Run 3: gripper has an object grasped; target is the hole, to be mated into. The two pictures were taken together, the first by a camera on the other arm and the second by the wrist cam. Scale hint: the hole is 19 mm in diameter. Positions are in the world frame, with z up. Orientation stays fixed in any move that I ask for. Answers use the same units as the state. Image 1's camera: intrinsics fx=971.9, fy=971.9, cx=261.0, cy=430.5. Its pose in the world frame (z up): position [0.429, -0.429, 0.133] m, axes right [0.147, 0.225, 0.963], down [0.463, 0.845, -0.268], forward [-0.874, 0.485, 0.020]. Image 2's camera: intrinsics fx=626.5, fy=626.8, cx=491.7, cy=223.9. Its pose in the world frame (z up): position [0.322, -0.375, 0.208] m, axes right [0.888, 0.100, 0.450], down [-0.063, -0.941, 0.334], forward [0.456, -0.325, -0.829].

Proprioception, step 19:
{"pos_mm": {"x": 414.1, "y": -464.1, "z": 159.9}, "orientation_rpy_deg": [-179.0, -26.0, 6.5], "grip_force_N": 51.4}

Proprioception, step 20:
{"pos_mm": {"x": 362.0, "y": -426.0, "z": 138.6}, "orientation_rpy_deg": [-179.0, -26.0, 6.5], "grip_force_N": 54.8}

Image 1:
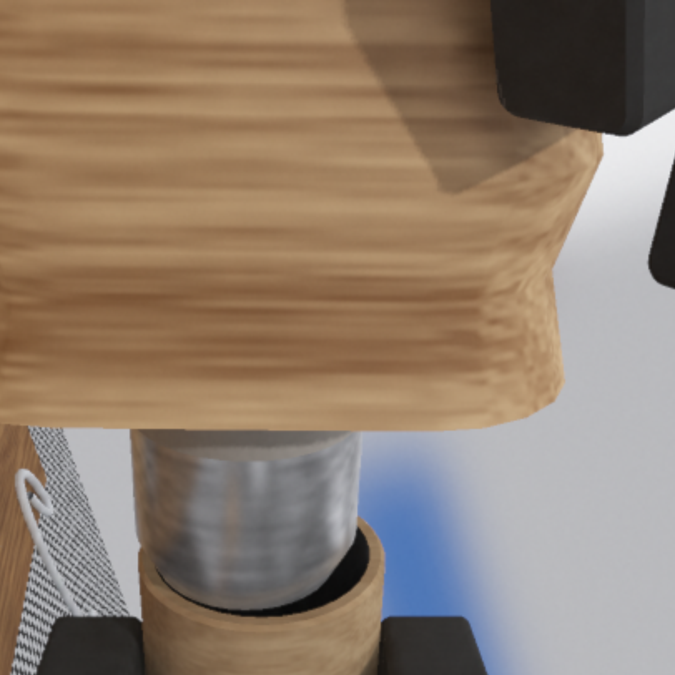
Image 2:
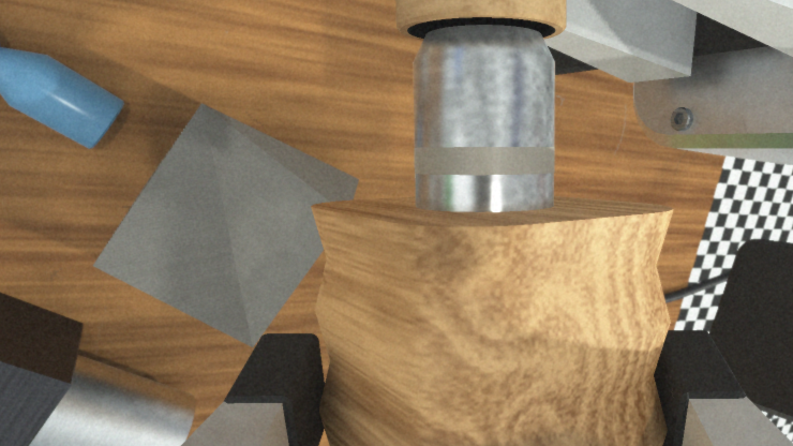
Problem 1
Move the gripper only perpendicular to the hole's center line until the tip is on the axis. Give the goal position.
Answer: {"x": 360.9, "y": -425.7, "z": 140.1}
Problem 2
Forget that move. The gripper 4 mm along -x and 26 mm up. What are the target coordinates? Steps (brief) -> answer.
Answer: Now at {"x": 362.0, "y": -426.0, "z": 138.6}
Move by {"x": -4.0, "y": 0.0, "z": 26.0}
x: 362.0 - 4.0 = 358.0
y: -426.0 + 0.0 = -426.0
z: 138.6 + 26.0 = 164.6
Answer: {"x": 358.0, "y": -426.0, "z": 164.6}
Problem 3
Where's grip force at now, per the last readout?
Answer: 54.8 N
